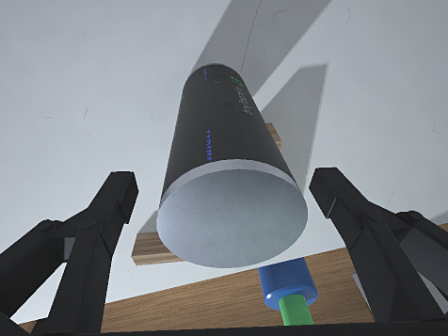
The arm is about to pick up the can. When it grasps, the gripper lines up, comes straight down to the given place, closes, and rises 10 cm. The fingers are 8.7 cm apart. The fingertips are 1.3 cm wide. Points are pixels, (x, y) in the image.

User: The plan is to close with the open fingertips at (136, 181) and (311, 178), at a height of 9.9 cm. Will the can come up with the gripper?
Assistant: Yes.
